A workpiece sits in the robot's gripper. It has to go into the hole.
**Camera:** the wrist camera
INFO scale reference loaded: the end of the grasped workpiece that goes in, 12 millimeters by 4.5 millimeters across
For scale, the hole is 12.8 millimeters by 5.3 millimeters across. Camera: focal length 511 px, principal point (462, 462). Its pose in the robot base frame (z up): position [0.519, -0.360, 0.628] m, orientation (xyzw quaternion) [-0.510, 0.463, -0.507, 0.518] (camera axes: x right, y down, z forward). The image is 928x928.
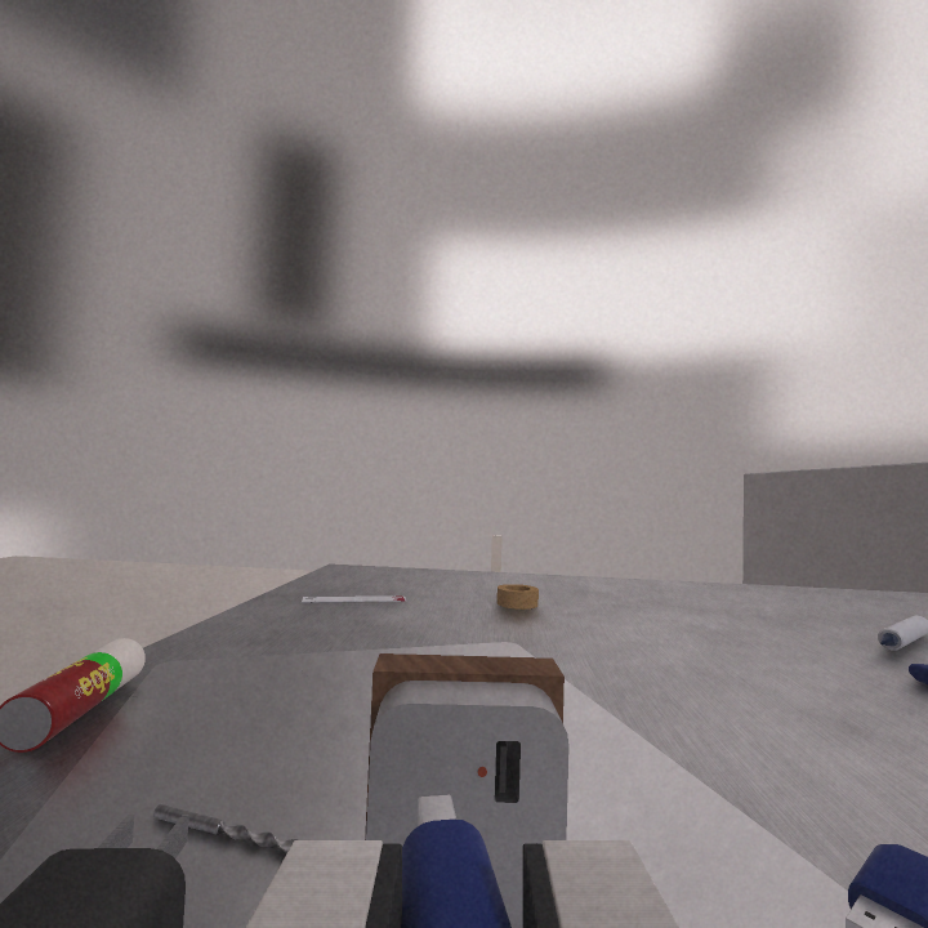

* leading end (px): (434, 844)
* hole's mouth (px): (507, 771)
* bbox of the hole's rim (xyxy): [494, 740, 520, 802]
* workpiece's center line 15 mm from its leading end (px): (445, 922)
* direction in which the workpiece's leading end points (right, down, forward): [-0.13, 0.19, 0.97]
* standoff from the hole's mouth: 41.3 mm
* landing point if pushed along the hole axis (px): (438, 710)

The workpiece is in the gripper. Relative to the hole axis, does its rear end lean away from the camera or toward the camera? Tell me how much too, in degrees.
toward, 7.3 degrees

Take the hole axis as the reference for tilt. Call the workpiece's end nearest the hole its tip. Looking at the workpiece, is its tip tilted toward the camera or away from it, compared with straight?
away

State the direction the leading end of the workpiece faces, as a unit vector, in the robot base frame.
[0.97, 0.18, -0.14]

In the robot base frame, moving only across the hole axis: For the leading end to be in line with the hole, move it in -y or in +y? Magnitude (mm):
-y, 15.2 mm

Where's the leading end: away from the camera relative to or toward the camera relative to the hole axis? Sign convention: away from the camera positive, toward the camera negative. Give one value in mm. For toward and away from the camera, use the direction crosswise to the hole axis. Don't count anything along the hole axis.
-14.7

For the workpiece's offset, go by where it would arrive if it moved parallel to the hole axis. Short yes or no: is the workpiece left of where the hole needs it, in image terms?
Yes

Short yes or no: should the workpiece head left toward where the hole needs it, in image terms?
No

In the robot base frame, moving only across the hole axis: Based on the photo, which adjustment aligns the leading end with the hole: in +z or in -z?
-z

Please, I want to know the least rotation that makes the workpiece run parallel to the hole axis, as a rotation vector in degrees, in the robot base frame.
[1, -8, -5]

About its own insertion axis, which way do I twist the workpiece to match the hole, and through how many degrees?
Clockwise, through 2.2 degrees.

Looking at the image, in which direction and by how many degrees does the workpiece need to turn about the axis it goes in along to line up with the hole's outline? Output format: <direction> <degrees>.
clockwise 2.2

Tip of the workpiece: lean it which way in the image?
Right

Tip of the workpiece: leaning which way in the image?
Left

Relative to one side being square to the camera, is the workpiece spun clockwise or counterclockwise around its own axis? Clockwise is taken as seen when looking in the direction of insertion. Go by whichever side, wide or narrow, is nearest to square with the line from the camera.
clockwise

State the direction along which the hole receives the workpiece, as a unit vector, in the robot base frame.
[1.00, 0.09, 0.00]
